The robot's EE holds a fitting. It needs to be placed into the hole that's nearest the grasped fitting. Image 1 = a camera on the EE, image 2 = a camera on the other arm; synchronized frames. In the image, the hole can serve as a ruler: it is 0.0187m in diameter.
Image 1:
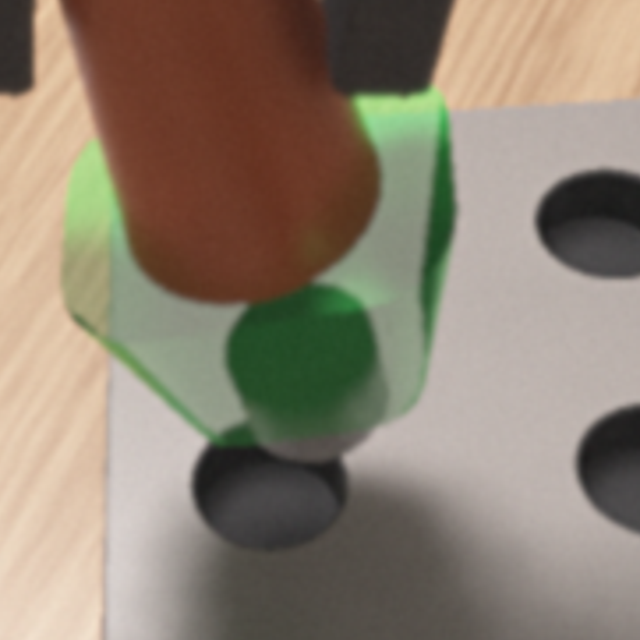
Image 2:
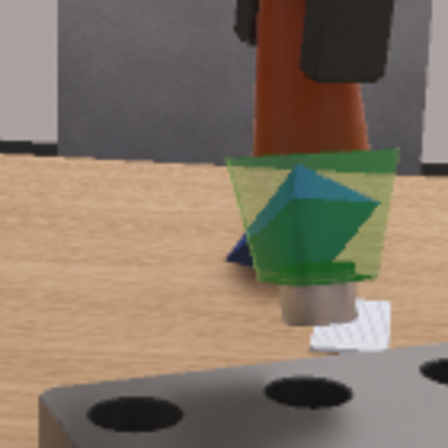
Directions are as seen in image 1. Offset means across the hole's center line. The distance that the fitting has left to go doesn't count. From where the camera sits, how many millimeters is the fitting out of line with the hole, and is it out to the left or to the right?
5.6 mm, to the right

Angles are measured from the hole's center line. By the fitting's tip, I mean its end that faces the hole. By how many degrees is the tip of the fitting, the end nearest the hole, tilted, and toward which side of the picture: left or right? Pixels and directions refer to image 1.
12° to the right

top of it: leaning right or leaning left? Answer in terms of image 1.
left

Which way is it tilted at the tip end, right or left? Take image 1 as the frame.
right

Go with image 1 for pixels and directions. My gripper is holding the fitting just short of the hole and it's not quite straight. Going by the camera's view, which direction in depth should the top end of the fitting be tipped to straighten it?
Away from the camera
